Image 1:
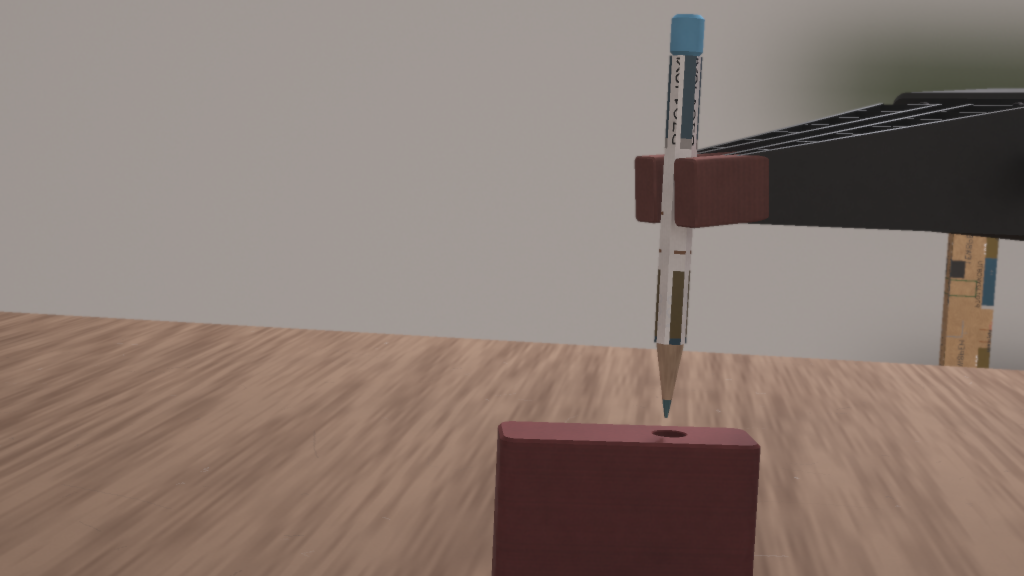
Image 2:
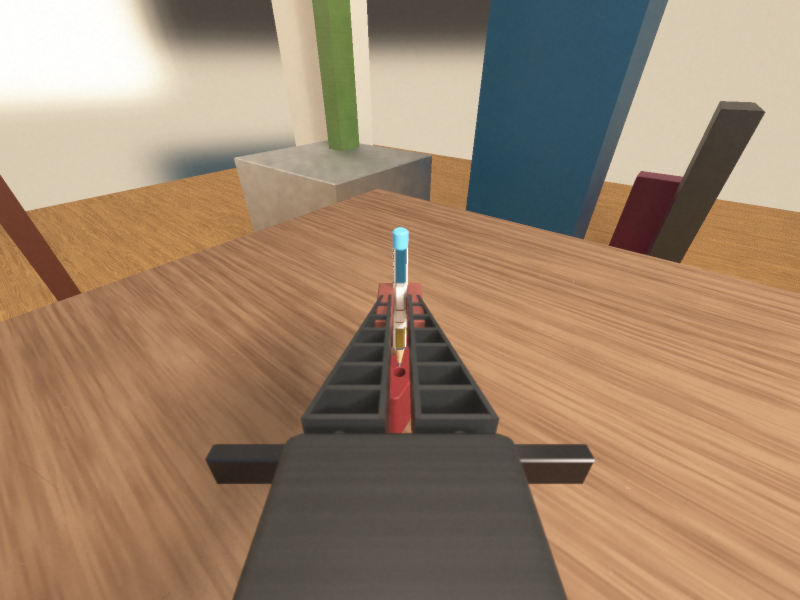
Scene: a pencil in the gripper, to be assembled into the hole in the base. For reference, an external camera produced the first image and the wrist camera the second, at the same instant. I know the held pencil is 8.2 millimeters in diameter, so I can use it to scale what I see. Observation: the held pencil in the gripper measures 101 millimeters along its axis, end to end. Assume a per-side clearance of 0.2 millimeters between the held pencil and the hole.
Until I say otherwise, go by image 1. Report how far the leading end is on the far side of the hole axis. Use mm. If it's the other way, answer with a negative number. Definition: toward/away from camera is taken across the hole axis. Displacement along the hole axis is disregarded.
-0.7
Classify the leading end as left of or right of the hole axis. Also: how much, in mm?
Left, 1.1 mm
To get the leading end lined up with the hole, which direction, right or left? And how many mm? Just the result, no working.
Right, 1.1 mm
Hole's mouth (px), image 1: [669, 433]
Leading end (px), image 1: [666, 417]
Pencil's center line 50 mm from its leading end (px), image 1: [676, 220]
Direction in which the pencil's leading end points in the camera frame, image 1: [-0.05, 0.99, 0.10]
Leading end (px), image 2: [399, 366]
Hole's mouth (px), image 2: [399, 371]
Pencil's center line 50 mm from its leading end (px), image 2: [399, 308]
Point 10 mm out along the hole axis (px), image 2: [399, 361]
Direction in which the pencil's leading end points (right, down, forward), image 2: [-0.01, 0.81, 0.58]
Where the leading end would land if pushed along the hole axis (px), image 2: [399, 370]
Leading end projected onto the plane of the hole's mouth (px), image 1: [665, 433]
